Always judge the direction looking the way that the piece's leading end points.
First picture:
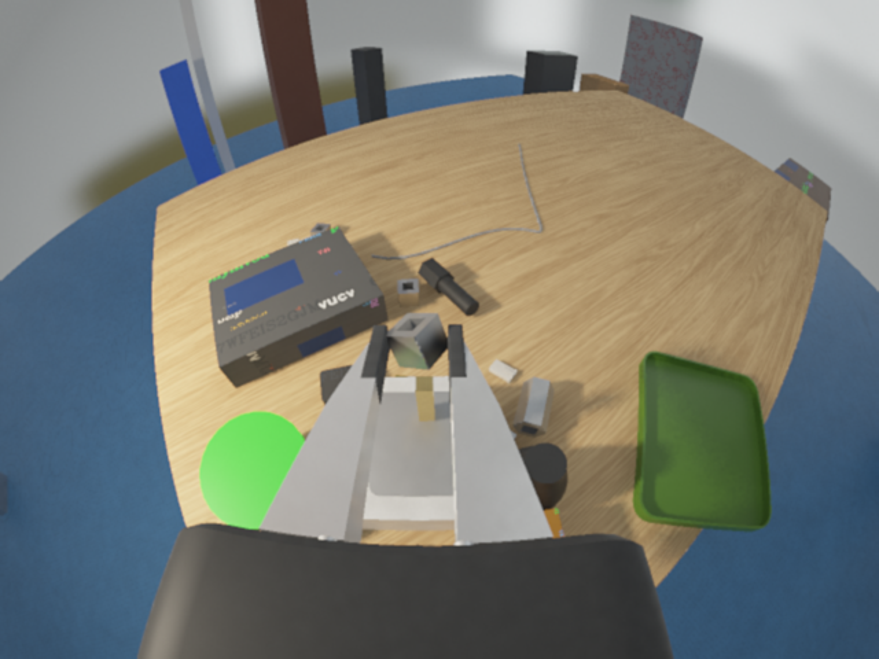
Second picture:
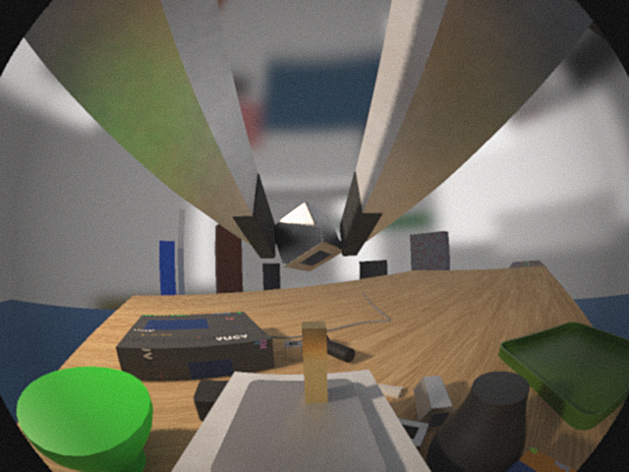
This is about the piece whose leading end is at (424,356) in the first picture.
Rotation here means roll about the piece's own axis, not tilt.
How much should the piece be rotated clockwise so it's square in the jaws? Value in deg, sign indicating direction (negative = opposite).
-34

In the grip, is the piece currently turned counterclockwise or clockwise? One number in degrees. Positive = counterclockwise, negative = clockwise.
-34
